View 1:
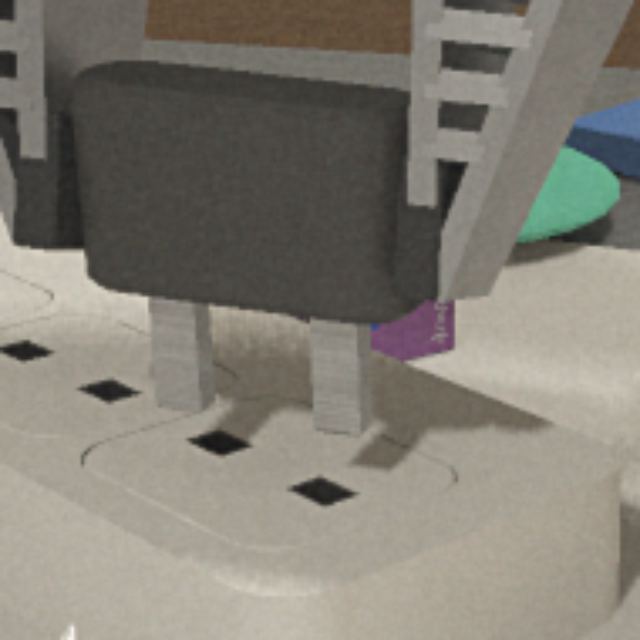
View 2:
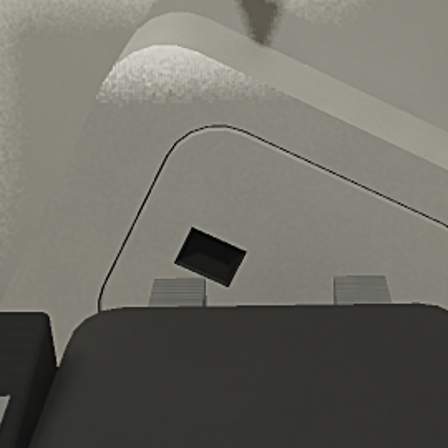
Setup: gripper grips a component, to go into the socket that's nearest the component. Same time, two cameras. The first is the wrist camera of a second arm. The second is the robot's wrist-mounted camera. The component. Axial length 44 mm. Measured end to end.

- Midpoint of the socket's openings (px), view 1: (270, 466)
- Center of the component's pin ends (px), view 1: (264, 418)
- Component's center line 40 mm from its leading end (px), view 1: (248, 113)
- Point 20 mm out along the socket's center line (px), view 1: (262, 326)
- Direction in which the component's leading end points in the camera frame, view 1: [-0.06, 0.91, 0.41]
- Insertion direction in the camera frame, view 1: [-0.06, 0.90, 0.42]
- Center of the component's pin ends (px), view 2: (269, 289)
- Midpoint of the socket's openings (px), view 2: (284, 290)
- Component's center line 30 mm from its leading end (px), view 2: (272, 440)
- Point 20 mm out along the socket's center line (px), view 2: (288, 372)
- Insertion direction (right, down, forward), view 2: [0.01, -0.22, 0.97]
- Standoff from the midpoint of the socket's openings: 9.2 mm
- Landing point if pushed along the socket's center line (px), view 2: (269, 258)
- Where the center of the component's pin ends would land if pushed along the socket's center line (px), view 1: (268, 482)
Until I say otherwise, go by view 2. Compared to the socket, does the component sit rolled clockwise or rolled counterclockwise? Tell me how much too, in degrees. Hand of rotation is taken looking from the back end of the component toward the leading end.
Counterclockwise, 27 degrees
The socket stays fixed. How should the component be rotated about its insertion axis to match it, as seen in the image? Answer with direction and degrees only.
clockwise 27 degrees
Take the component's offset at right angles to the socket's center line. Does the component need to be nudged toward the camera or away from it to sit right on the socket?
Away from it
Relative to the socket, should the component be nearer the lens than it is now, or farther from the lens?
Farther
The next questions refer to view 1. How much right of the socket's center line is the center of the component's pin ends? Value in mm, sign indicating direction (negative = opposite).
-0.4
